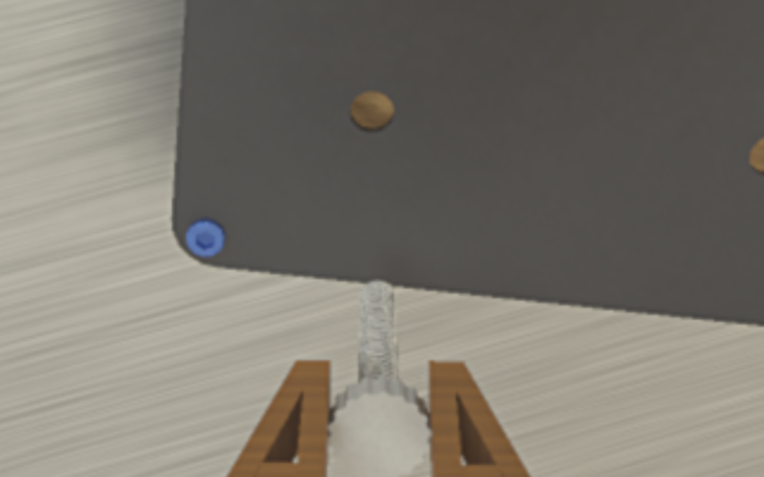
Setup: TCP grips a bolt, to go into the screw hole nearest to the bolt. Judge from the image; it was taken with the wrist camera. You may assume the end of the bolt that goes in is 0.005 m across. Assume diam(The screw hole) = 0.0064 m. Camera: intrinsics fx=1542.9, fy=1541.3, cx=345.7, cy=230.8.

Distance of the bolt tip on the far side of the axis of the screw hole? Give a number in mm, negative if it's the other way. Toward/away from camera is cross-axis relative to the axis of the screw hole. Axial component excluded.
17.9
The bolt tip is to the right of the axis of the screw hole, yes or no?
Yes
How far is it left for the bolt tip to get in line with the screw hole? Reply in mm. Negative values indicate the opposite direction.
1.1
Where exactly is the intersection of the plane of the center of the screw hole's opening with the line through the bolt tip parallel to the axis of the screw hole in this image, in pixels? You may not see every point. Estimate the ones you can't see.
[377, 224]
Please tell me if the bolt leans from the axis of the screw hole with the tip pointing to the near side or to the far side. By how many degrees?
Far side, 1 deg
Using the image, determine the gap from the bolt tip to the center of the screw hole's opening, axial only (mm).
22.7 mm
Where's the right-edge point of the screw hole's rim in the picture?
[393, 112]
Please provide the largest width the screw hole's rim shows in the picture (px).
44 px
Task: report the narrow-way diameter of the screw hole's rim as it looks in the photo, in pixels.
41 px
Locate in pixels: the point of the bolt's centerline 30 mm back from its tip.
[378, 409]
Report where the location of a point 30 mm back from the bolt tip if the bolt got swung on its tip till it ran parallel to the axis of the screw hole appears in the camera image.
[375, 414]
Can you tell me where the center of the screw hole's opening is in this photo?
[371, 112]
